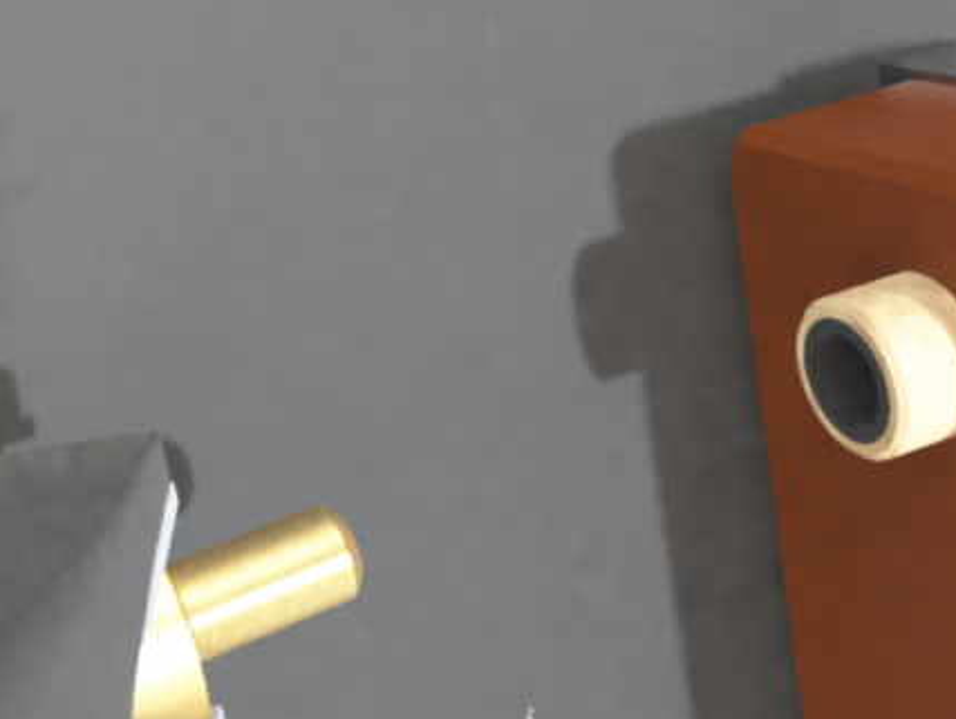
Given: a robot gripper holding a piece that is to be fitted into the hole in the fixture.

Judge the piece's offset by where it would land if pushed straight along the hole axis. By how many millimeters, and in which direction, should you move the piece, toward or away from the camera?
4 mm toward the camera

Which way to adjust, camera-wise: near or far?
Near.

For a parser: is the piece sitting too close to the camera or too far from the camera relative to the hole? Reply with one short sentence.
It is too far from the camera.

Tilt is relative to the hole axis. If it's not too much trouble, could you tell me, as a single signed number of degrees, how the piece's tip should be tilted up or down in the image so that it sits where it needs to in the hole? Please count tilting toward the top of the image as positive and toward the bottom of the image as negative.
-4°

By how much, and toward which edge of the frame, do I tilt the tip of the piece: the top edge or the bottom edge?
4° toward the bottom edge

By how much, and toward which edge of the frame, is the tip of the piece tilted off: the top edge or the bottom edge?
4° toward the top edge
